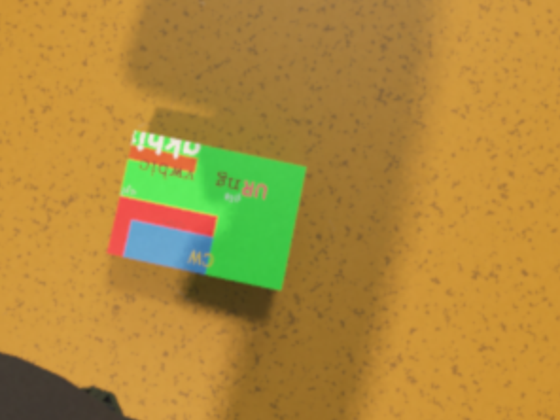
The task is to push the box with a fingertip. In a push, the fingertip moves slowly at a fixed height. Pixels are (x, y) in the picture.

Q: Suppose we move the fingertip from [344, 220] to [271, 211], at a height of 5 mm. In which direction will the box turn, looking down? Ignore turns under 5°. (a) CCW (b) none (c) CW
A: b
